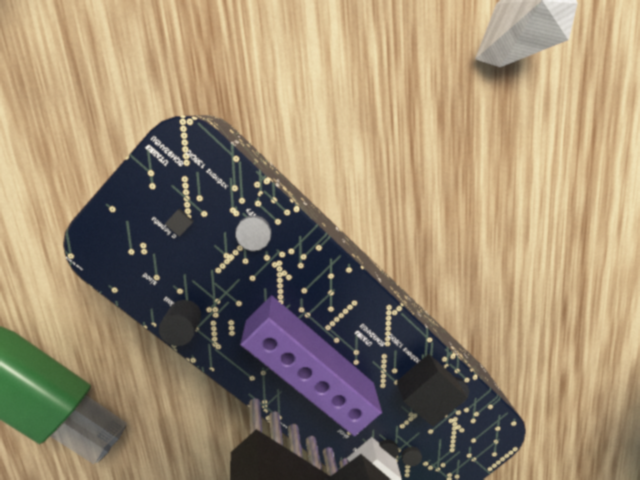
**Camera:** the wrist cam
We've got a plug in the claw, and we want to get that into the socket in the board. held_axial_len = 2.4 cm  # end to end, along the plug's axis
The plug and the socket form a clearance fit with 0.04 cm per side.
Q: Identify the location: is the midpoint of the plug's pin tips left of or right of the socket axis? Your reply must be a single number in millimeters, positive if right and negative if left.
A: -2.9

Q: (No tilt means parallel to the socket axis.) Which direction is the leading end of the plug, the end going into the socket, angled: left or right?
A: left

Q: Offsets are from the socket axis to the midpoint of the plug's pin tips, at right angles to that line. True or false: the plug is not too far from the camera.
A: False

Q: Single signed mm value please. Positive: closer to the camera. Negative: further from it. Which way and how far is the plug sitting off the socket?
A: -6.2

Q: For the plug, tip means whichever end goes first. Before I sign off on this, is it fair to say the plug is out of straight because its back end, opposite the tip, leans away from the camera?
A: Yes

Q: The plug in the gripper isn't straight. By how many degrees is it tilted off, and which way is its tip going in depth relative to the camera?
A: 5°, tip toward the camera

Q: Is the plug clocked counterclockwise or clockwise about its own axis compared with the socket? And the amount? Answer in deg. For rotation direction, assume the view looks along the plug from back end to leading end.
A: 1° clockwise
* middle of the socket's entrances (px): [313, 381]
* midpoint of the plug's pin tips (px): [302, 434]
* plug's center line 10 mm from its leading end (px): [309, 477]
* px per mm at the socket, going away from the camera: 4.1
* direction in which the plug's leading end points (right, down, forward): [-0.17, -0.36, 0.92]
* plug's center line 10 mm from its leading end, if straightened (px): [302, 474]
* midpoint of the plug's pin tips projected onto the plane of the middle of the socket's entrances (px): [301, 406]
